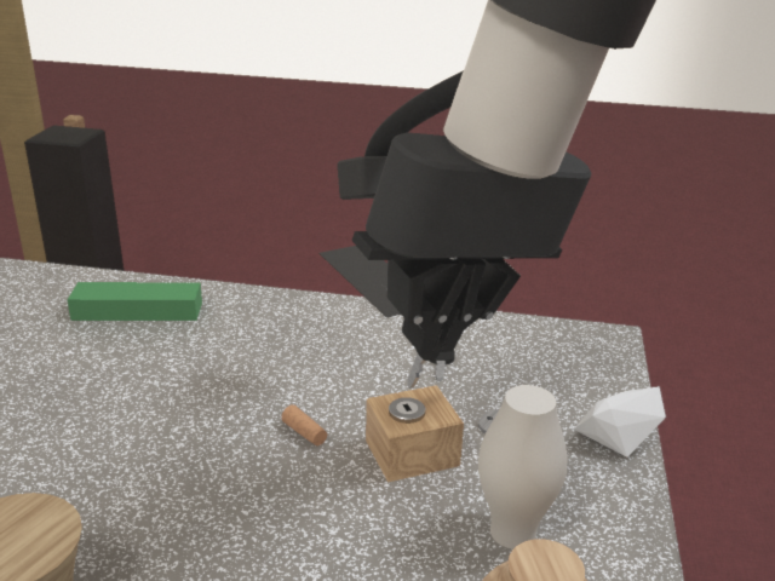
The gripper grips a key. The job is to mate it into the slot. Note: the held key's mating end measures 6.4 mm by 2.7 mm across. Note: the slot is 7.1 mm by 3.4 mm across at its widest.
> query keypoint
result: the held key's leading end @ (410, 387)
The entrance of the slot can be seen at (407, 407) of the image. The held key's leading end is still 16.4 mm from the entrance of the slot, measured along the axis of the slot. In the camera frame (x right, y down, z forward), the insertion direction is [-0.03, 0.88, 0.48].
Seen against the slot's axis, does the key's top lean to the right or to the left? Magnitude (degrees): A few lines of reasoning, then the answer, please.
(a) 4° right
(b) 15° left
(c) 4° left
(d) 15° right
Bottom at (410, 387)
20 mm back along its center line: (421, 358)
If it were straight, that would be at (412, 356)
The difference has a component of 9.6 px to the right
At about 1.83 px/mm, that's 9.6 / 1.83 = 5.2 mm
Its top leans asin(5.2 / 20) = 15° that way, so its bottom points to the left
Final answer: d

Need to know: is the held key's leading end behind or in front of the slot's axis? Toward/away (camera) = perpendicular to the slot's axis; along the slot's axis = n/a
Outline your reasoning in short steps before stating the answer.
Bottom at (410, 387), slot at (407, 407)
Gap along the axis ≈ 16.4 mm
Pushed straight in, it lands at (409, 410)
Its miss has a component of 3.2 px toward the viewer
Scale that way ≈ 1.04 px/mm
Offset = 3.2 / 1.04 = 3.1 mm
Final answer: in front
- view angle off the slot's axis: 54°
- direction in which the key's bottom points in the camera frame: [-0.29, 0.83, 0.48]
